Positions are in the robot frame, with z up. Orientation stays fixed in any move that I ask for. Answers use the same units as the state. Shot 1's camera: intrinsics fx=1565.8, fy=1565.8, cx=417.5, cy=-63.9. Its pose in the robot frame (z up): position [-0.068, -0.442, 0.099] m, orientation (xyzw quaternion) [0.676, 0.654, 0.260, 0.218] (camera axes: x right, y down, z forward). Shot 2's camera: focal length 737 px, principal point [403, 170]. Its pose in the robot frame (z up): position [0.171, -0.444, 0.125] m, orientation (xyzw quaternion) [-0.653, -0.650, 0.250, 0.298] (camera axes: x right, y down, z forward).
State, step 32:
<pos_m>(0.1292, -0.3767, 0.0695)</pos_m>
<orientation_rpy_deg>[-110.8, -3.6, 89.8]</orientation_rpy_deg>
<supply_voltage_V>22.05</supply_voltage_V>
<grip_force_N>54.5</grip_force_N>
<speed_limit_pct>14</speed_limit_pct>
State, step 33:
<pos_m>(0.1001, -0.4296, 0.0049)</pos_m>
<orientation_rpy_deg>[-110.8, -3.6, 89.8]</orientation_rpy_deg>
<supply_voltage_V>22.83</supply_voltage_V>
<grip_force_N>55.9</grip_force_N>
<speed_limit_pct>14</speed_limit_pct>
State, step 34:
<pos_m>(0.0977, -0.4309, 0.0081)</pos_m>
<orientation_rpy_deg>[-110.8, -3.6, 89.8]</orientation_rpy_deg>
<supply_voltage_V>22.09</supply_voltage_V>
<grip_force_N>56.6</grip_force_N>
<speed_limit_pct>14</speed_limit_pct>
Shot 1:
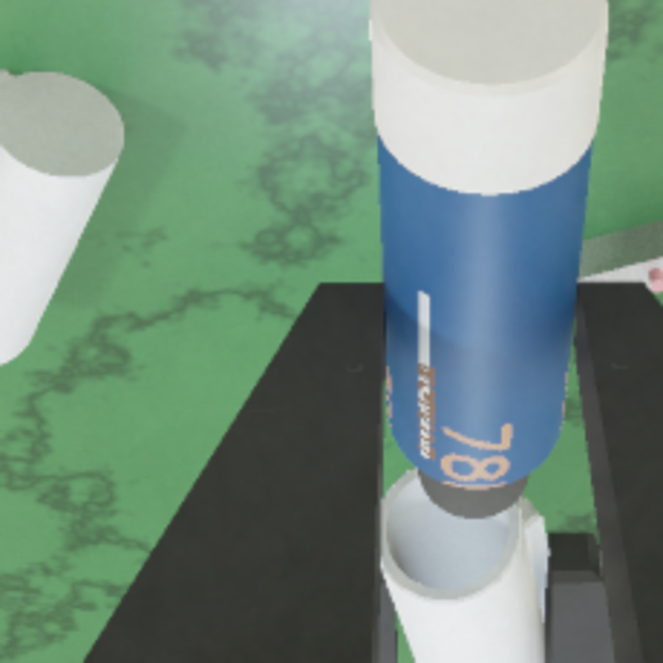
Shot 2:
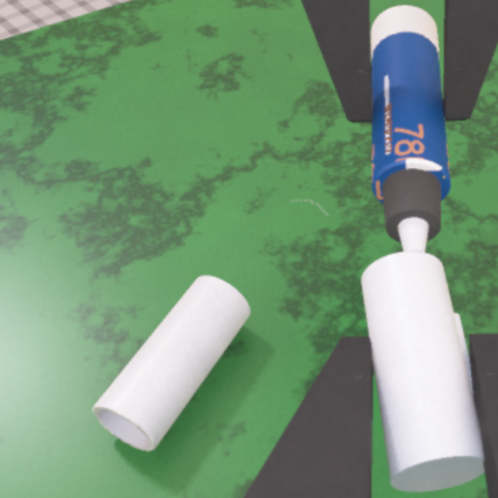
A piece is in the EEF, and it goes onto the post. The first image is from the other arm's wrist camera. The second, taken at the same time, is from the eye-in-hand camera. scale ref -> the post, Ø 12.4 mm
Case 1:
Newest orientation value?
[-110.8, -3.6, 89.8]

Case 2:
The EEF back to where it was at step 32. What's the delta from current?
(0.0315, 0.0542, 0.0614)

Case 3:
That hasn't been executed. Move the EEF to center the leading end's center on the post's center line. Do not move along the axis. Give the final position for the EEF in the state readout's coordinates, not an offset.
(0.0977, -0.4283, 0.0078)
